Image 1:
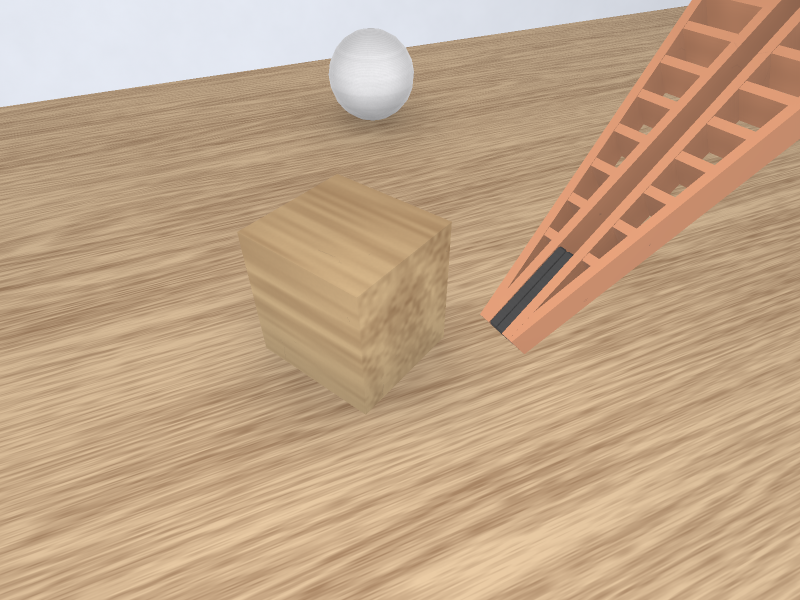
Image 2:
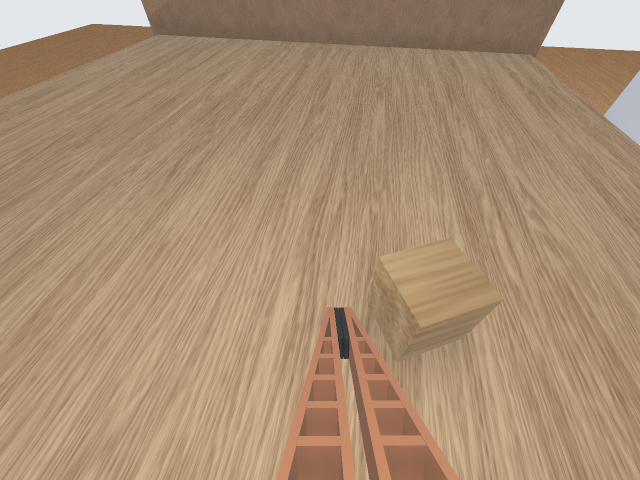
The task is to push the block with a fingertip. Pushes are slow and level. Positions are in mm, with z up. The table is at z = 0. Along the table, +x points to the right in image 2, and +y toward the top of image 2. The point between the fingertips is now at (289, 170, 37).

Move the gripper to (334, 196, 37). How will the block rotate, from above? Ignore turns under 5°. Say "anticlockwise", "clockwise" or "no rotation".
clockwise

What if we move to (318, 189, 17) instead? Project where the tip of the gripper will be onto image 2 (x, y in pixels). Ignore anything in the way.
(384, 301)

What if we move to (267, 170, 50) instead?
(290, 303)

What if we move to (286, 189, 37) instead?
(331, 282)

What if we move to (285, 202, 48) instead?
(329, 251)

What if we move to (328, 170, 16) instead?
(406, 333)

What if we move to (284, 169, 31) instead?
(328, 321)

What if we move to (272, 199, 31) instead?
(306, 273)

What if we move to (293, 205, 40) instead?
(343, 255)
